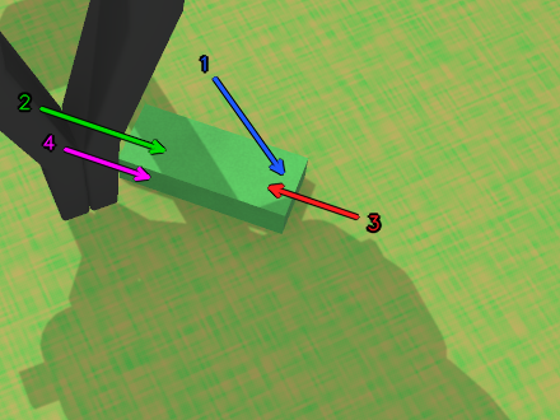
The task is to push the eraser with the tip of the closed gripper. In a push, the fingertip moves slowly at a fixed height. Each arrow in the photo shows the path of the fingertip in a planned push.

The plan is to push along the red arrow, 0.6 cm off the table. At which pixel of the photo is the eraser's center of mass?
(212, 168)

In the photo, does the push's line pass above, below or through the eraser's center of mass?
Through it

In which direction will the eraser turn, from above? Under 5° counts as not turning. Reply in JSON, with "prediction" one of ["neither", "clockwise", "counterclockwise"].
{"prediction": "neither"}
